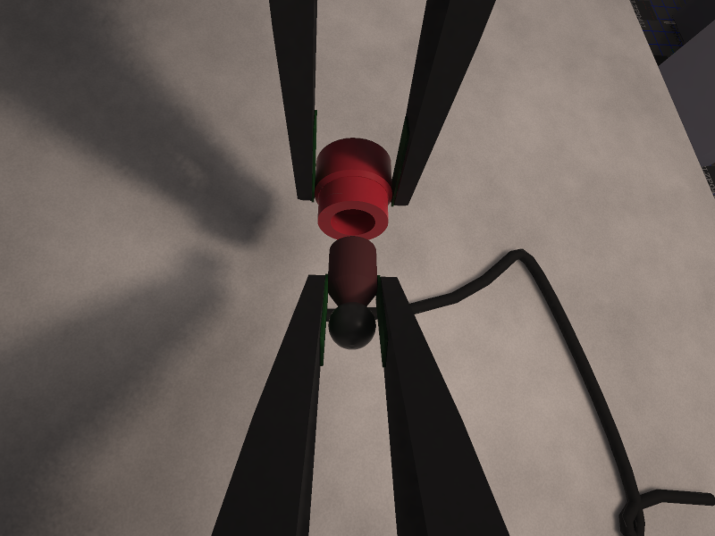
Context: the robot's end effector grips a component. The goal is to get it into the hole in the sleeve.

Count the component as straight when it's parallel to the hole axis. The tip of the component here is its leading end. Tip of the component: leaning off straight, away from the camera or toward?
Away
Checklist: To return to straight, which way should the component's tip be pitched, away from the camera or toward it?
The tip should be pitched 9.7° toward the camera.
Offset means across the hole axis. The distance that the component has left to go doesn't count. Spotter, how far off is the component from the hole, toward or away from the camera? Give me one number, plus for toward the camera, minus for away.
+3.2 mm
